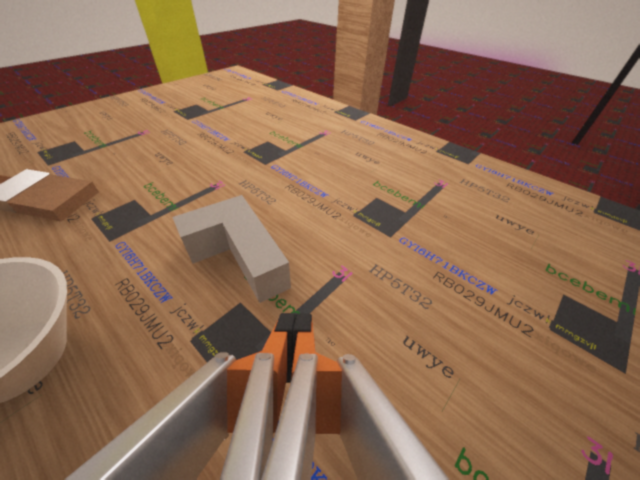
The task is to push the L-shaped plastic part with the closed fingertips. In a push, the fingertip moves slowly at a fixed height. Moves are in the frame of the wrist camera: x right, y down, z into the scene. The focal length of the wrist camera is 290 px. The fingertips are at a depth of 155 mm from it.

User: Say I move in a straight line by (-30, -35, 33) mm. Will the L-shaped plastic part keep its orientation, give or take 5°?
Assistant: Yes
